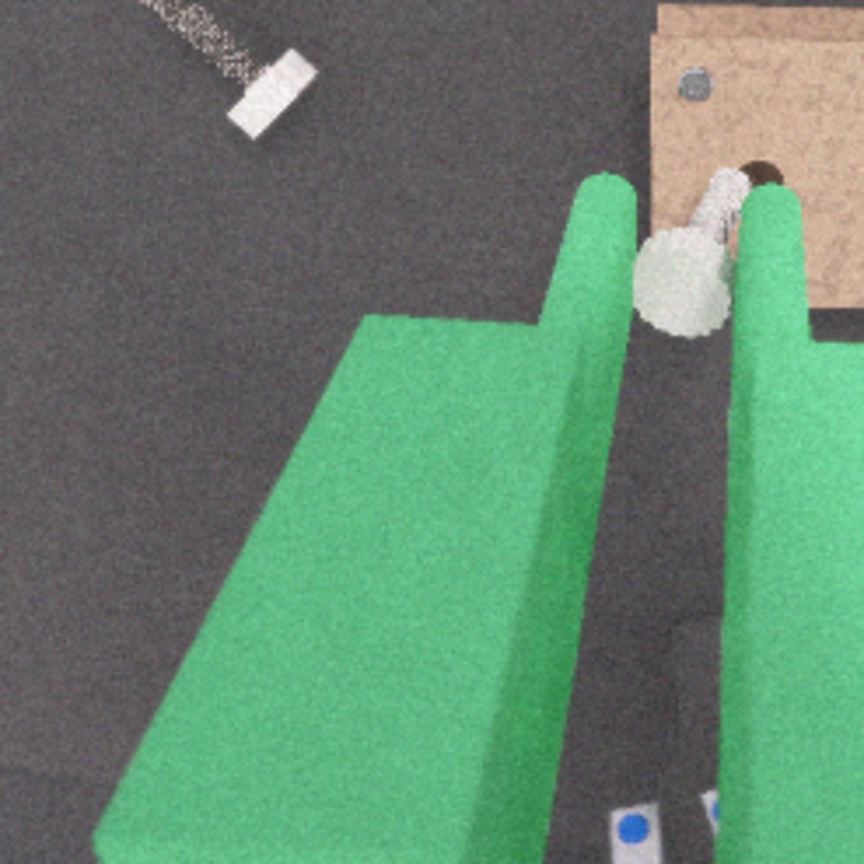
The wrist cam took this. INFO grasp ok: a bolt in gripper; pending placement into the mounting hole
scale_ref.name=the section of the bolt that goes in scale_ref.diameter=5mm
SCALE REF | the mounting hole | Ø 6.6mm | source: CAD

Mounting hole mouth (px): [758, 184]
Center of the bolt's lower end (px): [731, 184]
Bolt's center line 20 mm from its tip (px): [684, 280]
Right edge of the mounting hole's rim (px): [784, 185]
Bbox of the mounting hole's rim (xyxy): [732, 160, 784, 208]
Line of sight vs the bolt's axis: 35.9°
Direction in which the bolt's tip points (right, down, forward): [0.26, -0.63, 0.73]
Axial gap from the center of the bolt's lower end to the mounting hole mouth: 7.0 mm
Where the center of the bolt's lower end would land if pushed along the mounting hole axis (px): [732, 162]
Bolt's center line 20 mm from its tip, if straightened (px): [728, 257]
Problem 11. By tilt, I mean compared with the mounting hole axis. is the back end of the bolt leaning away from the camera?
yes
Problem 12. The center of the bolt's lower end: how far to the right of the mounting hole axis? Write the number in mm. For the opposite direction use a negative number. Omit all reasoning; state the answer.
-3.3
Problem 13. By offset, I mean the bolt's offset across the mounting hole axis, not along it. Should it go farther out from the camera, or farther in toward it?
Farther out from the camera, 2.9 mm.
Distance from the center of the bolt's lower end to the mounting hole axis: 4.4 mm
